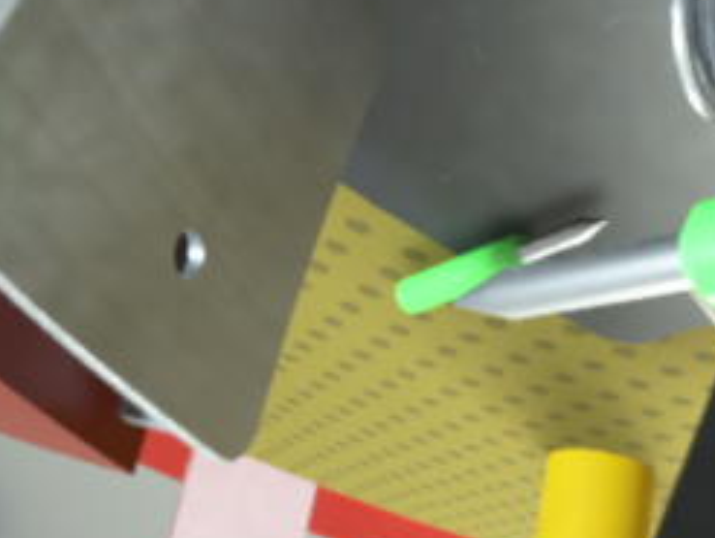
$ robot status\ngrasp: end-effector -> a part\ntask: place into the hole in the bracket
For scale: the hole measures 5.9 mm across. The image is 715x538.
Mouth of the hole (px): (188, 253)
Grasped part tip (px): (455, 302)
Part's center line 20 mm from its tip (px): (604, 276)
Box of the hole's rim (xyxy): [174, 228, 202, 278]
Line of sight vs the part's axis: 48°
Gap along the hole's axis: 35.0 mm
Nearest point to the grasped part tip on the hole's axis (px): (448, 286)
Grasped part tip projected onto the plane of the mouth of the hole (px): (198, 269)
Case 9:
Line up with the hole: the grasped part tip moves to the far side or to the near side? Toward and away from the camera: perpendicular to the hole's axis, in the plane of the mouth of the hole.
Near side
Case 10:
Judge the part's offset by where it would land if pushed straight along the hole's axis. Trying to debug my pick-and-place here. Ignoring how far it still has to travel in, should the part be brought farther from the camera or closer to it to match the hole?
Closer
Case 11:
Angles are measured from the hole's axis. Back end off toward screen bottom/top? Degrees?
Toward screen top, 12°
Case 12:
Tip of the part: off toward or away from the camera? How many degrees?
Away, 21°
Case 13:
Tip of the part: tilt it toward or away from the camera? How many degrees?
Toward, 21°
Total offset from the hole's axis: 2.9 mm
